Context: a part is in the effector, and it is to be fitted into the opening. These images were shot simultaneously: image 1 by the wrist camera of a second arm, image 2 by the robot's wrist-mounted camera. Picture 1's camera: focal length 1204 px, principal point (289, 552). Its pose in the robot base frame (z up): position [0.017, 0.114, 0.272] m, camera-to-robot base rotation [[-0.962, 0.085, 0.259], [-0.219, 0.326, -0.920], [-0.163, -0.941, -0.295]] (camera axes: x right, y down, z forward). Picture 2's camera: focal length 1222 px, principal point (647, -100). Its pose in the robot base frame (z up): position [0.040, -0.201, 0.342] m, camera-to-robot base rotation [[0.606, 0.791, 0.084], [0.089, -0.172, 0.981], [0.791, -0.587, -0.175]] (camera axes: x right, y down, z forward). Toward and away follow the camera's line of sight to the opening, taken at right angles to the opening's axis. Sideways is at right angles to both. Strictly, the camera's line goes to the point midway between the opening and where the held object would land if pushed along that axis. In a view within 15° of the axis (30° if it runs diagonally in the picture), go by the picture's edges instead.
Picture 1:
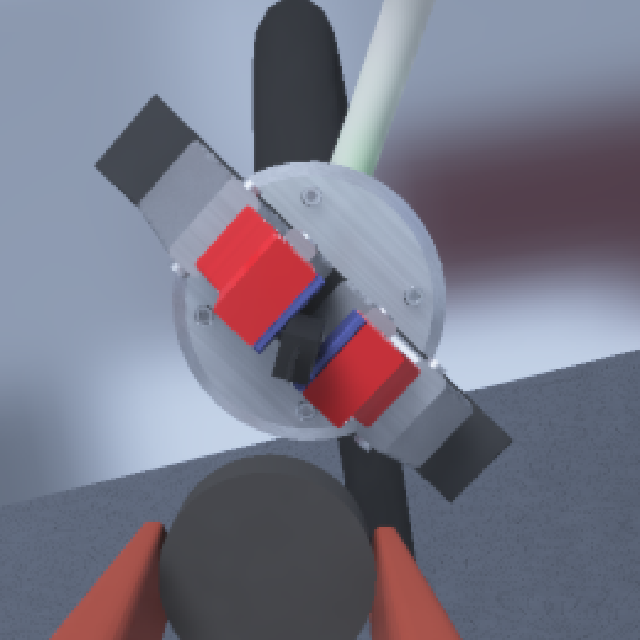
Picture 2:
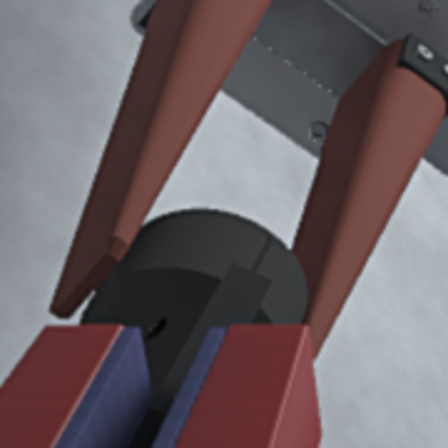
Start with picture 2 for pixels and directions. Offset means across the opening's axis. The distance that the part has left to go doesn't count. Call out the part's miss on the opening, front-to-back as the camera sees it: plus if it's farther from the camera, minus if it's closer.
-21.9 mm

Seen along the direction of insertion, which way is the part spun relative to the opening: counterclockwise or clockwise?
It's spun counterclockwise.

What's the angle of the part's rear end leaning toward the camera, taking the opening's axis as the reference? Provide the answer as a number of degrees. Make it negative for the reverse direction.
4

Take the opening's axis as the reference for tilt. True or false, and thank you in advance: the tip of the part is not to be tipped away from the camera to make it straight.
True

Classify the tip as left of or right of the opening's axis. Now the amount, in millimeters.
right, 8.2 mm

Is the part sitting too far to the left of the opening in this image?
No
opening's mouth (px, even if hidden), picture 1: (305, 530)
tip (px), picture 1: (289, 369)
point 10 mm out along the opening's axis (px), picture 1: (305, 515)
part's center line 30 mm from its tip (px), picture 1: (303, 340)
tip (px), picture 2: (265, 248)
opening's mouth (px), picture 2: (156, 330)
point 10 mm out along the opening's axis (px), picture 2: (128, 383)
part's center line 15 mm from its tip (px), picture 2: (228, 317)
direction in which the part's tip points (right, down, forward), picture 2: [0.01, -0.29, 0.96]
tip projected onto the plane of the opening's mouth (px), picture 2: (269, 239)
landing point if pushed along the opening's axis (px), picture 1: (289, 370)
